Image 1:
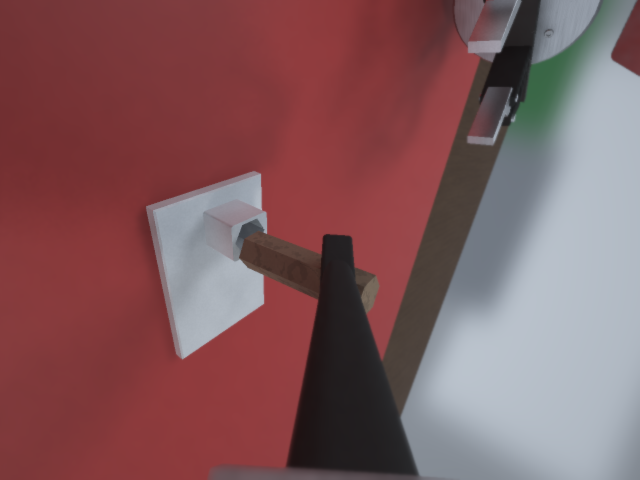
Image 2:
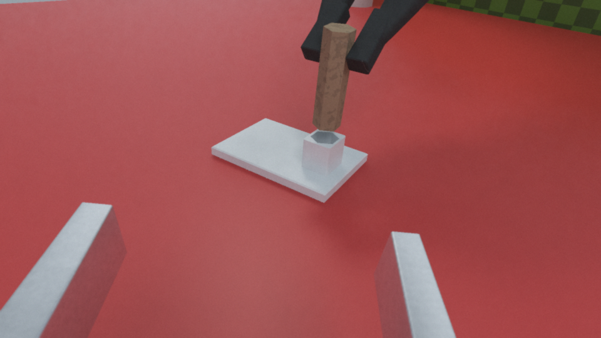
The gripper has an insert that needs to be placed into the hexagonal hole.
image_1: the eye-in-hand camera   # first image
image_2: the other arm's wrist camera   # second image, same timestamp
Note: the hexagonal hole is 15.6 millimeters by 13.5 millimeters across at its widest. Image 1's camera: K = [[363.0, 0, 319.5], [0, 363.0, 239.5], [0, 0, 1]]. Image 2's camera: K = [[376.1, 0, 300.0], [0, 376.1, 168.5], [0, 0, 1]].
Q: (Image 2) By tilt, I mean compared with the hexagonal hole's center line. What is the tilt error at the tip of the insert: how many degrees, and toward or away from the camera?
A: 5° away from the camera

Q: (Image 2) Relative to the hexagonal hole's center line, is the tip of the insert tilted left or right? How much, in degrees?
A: Left, 1°

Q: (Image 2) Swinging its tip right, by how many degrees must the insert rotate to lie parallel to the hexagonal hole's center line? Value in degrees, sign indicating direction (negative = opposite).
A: +1

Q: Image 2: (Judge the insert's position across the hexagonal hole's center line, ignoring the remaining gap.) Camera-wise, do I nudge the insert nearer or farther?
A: nearer

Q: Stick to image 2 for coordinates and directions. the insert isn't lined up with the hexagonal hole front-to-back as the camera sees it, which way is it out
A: back, away from the camera

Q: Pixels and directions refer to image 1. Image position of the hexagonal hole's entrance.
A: x=250, y=236

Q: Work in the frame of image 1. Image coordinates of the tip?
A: x=253, y=249

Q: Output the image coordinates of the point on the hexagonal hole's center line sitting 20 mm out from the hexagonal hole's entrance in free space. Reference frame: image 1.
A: x=287, y=255

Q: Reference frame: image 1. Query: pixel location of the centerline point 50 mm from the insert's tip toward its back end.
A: x=366, y=296

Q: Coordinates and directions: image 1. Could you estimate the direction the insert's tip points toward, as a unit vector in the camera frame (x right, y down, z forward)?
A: [-0.82, -0.29, 0.49]

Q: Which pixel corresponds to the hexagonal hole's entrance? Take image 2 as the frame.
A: x=324, y=137

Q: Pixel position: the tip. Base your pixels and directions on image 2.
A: x=326, y=124

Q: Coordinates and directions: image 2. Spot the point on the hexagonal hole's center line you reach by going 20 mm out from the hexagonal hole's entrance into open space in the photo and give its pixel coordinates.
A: x=328, y=102

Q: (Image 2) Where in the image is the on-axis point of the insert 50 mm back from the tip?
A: x=339, y=29

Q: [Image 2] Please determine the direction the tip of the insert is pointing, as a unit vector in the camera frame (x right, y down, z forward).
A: [-0.08, 0.79, 0.60]

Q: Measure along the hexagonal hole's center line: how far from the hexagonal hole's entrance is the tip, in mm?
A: 6 mm

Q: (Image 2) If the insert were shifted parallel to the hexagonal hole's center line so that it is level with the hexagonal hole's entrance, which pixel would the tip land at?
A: x=325, y=133

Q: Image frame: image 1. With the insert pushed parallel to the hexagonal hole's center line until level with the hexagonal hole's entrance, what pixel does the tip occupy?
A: x=243, y=244
